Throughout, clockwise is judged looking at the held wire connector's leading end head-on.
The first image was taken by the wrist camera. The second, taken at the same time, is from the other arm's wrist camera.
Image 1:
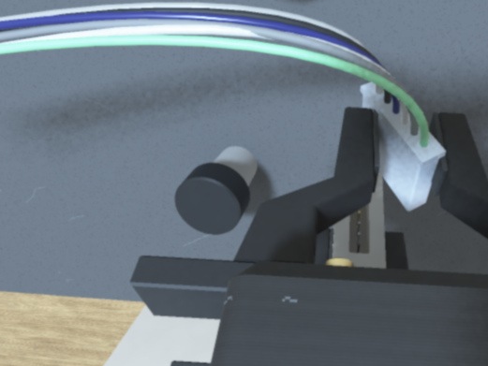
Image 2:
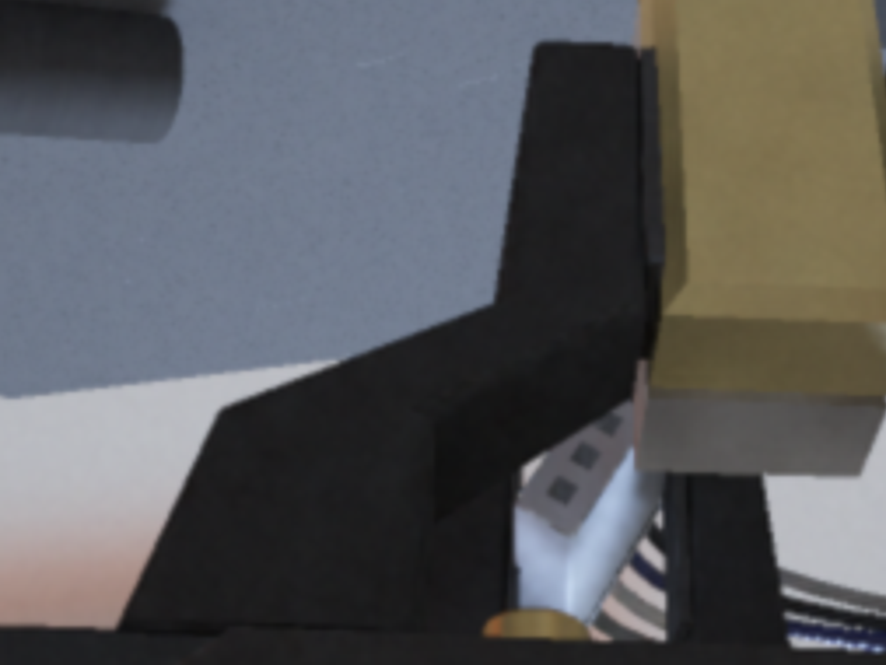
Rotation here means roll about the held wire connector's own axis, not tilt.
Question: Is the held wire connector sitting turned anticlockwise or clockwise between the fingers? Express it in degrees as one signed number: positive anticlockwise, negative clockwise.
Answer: -31
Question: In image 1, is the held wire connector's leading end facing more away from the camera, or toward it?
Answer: away
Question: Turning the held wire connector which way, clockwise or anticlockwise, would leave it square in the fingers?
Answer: anticlockwise
